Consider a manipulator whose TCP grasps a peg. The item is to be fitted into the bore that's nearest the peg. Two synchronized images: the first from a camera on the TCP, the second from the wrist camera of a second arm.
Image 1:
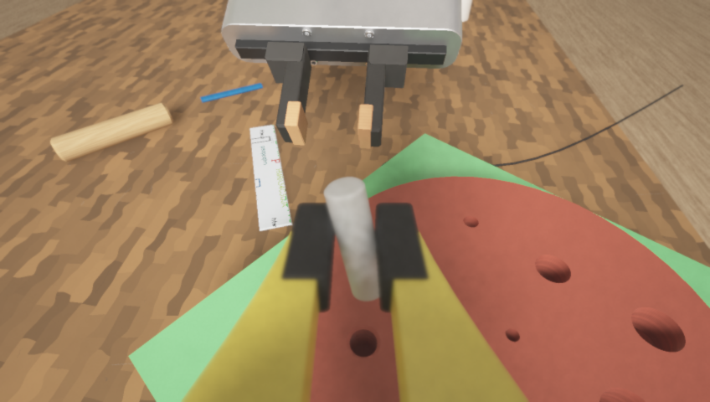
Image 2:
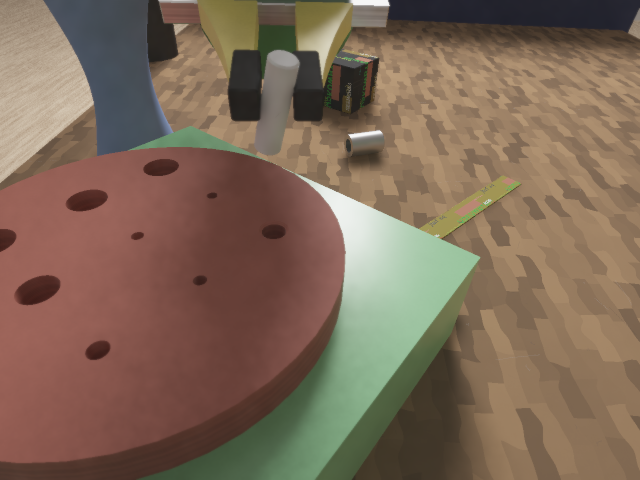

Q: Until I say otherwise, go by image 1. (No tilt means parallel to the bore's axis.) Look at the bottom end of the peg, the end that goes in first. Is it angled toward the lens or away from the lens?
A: toward
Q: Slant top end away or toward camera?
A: toward
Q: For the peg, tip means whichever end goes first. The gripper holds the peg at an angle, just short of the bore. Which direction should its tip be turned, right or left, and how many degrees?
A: Left, 12 degrees
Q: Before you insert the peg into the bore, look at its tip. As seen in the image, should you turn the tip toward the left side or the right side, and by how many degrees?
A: The left side, 12 degrees
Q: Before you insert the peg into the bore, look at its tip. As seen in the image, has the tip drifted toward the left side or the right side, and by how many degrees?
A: The right side, 12 degrees
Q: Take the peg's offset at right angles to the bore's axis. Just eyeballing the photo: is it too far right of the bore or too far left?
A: It's too far right.
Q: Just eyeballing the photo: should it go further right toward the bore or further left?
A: It should go further left.
